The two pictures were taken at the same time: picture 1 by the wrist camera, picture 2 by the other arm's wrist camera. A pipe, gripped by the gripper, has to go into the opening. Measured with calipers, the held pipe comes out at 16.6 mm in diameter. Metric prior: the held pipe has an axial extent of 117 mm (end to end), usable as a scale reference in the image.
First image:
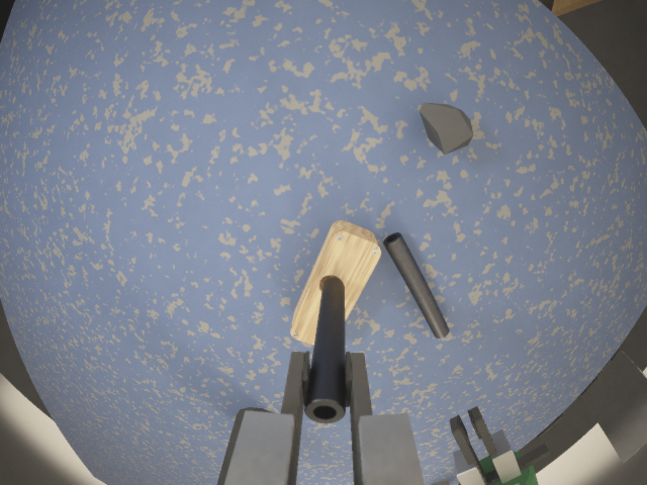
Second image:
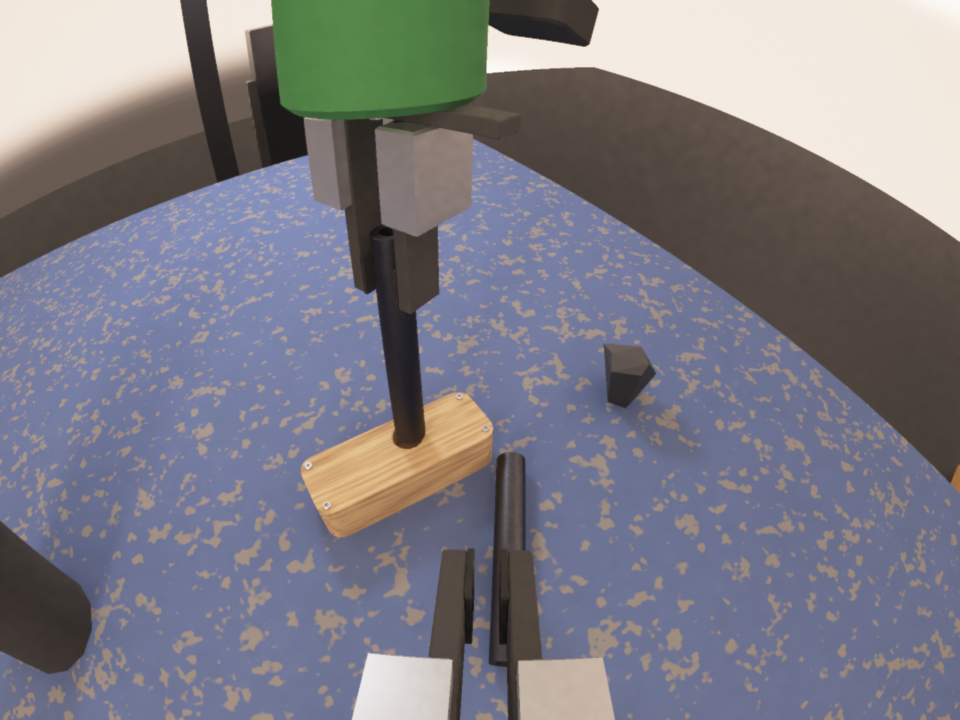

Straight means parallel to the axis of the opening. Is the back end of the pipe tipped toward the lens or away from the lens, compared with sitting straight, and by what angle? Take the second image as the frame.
Away from the lens, 4.5°

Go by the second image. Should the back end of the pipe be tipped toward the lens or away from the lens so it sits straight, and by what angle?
Toward the lens, 4.5°

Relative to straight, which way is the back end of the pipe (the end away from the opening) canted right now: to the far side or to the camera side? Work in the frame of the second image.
Far side

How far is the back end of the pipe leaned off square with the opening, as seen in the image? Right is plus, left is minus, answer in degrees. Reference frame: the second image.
1.7°

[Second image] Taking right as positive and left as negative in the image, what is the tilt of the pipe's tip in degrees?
-1.7°

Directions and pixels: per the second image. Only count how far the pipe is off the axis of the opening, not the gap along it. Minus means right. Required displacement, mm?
1.9 mm

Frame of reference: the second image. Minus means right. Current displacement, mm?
-1.9 mm

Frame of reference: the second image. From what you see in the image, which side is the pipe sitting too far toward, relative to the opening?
The right

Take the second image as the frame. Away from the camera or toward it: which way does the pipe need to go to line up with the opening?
away
